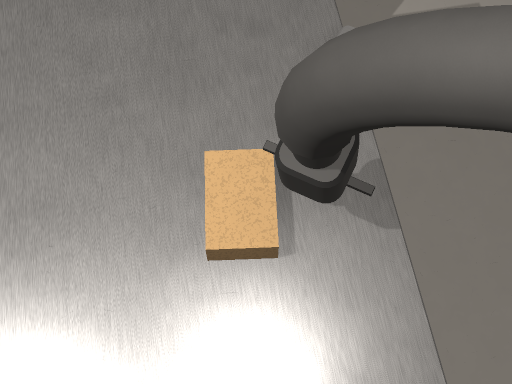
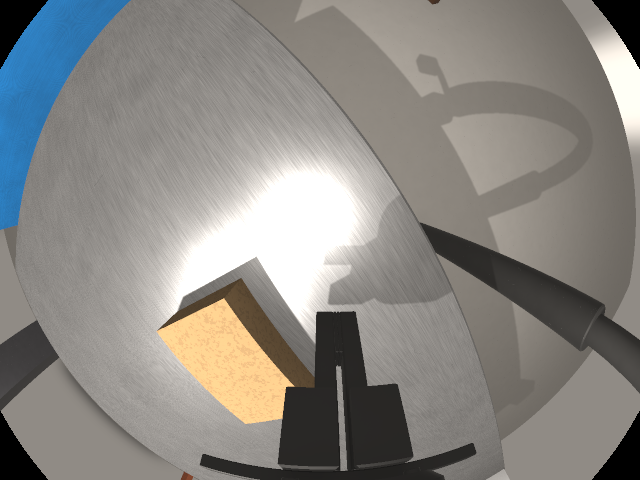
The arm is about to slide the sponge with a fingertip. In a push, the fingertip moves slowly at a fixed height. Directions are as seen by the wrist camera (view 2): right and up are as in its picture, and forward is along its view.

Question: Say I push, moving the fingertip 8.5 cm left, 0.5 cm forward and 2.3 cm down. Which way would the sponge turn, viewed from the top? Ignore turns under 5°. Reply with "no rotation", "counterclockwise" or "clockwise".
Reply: counterclockwise

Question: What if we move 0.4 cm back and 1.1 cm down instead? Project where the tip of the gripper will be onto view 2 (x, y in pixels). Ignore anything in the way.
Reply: (335, 339)
